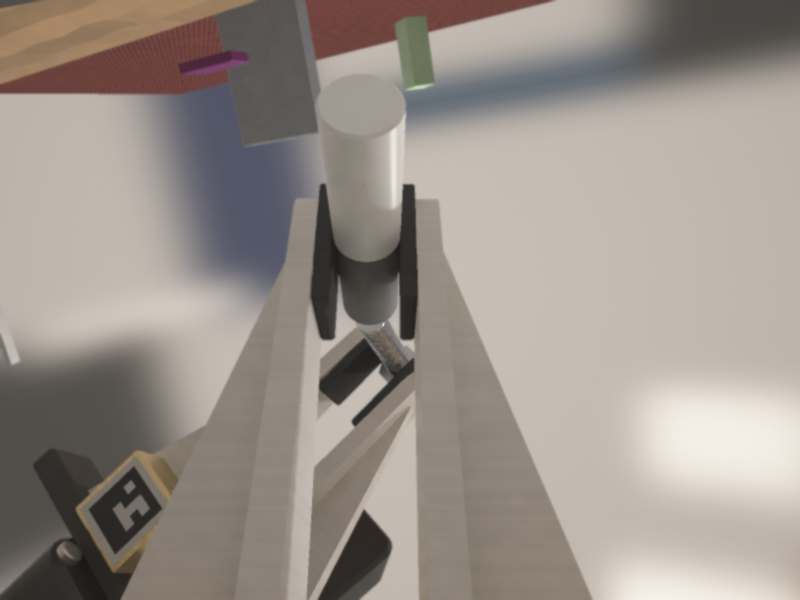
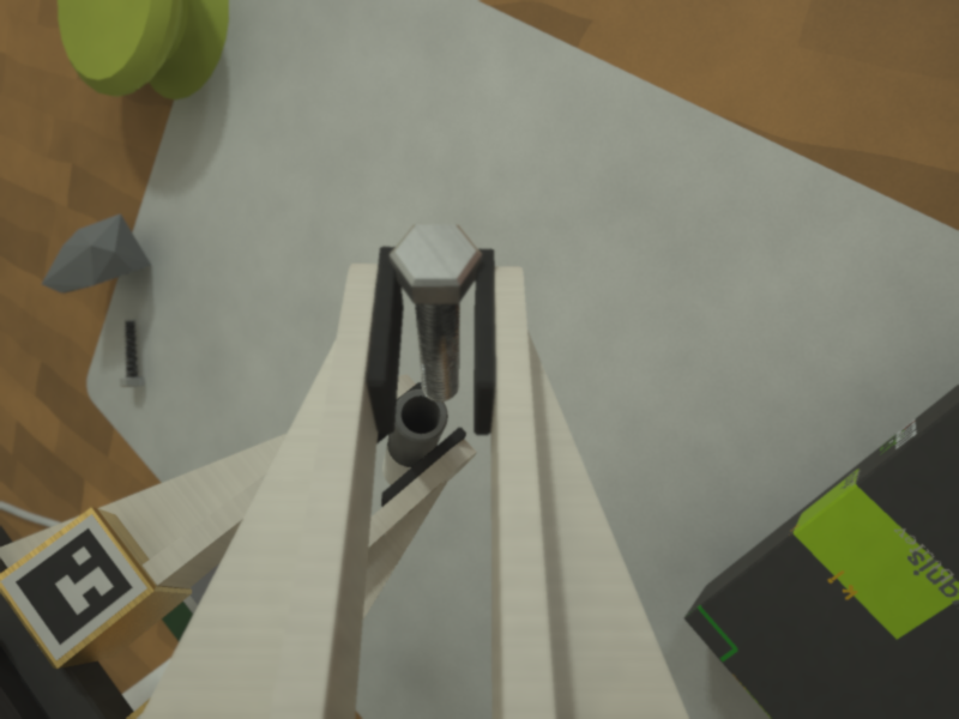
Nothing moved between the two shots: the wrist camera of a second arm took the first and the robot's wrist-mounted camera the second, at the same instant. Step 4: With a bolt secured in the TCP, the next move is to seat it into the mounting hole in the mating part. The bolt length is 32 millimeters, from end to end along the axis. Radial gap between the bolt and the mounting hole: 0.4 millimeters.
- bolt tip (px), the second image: [440, 386]
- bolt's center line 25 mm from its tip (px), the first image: [397, 362]
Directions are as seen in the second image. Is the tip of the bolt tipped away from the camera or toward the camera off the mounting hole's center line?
toward
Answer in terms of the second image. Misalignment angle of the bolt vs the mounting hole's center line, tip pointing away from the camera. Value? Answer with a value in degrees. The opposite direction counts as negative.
-8
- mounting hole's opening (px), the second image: [421, 414]
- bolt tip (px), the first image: [370, 319]
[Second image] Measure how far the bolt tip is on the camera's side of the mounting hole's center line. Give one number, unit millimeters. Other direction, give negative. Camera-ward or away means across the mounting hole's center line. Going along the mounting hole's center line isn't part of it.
-1.8
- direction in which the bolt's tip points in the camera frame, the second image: [-0.03, 0.54, 0.84]
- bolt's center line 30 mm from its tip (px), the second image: [436, 262]
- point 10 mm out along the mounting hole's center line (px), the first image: [371, 325]
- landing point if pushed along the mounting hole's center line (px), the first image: [368, 290]
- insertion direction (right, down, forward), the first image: [0.02, -0.47, -0.88]
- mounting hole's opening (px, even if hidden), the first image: [370, 301]
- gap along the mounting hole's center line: 11.9 mm
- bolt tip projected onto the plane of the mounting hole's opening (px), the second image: [432, 408]
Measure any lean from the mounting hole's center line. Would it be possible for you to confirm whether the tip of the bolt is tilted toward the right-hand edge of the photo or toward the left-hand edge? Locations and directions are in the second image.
It is tilted toward the right-hand edge.
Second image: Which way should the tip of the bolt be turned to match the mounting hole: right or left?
Left
